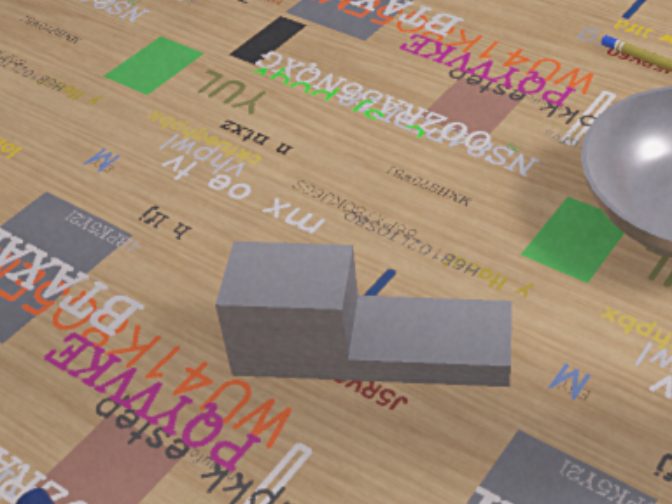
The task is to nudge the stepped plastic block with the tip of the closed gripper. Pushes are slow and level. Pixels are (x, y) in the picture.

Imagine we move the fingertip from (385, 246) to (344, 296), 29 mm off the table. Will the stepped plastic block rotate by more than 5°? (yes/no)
no

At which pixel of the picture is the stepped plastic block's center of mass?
(333, 319)
